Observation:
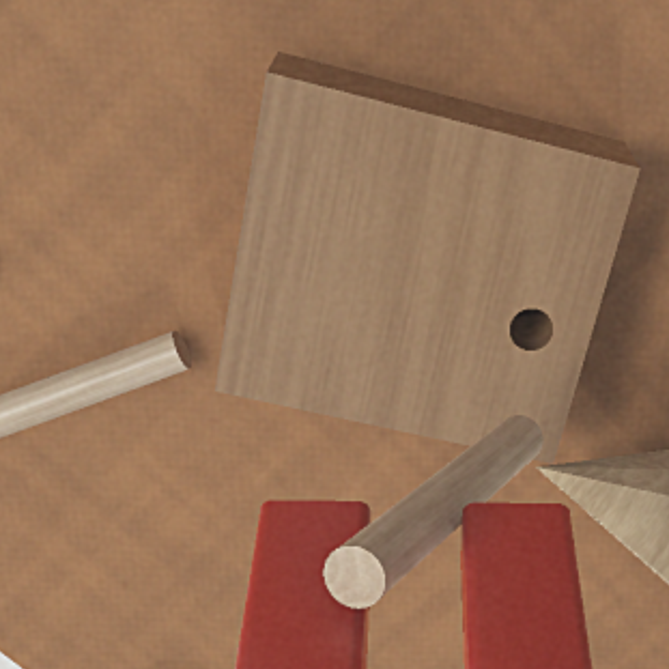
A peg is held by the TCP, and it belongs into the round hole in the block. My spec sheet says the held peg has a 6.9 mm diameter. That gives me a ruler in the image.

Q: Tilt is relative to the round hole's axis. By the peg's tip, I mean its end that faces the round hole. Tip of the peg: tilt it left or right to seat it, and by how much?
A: Left by 18°
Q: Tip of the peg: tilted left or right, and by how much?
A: Right by 18°
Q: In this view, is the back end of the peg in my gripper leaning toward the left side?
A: Yes
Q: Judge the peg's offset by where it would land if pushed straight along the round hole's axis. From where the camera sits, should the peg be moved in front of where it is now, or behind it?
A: in front
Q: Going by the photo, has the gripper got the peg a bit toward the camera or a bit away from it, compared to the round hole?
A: A bit away from the camera, 4.9 mm.
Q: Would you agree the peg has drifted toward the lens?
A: No
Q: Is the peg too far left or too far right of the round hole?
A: left
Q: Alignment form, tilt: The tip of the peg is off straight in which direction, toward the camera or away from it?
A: The tip is off straight by 13° away from the camera.
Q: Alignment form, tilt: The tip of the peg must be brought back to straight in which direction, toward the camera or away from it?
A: The tip must be brought back 13° toward the camera.
